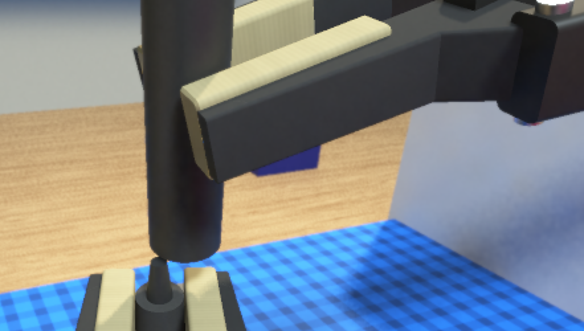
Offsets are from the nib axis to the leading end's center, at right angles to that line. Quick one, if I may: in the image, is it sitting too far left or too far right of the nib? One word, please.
right
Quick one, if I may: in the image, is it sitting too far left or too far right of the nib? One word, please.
right
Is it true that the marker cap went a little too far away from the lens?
Yes
